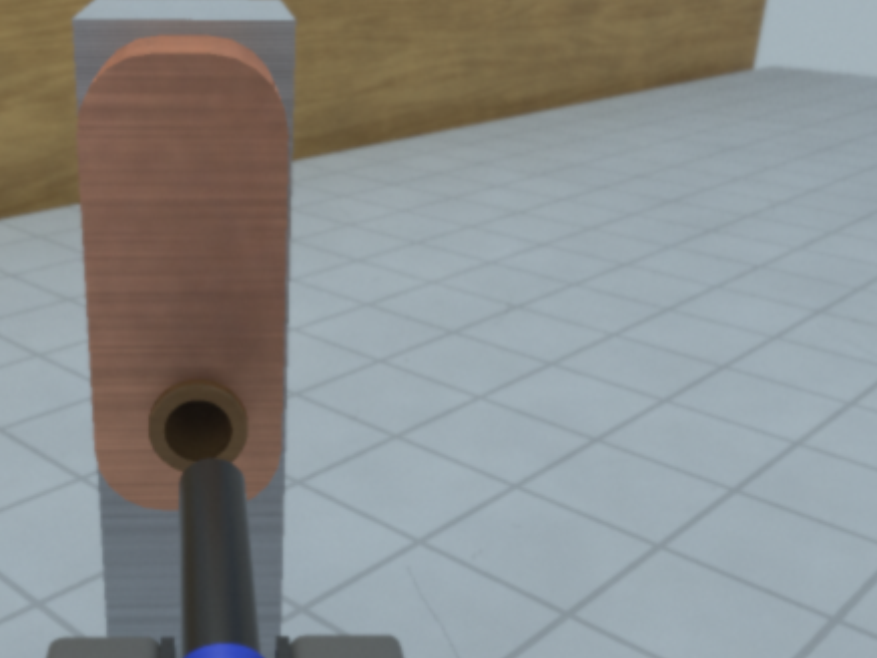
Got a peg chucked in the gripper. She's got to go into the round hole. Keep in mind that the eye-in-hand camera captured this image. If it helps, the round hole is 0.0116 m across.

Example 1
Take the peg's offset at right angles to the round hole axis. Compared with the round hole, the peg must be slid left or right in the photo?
Left

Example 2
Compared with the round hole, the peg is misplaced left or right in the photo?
Right

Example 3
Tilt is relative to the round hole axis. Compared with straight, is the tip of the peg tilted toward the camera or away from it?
The tip is tilted 9° toward the camera.

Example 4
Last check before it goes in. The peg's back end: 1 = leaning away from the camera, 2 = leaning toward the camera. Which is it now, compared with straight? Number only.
1

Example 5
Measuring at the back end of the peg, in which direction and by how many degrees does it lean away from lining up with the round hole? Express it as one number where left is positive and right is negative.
-2°

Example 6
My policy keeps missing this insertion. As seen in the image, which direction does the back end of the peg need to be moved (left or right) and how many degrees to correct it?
Left, 2 degrees

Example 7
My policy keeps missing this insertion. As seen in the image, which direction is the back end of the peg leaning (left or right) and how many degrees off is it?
Right, 2 degrees
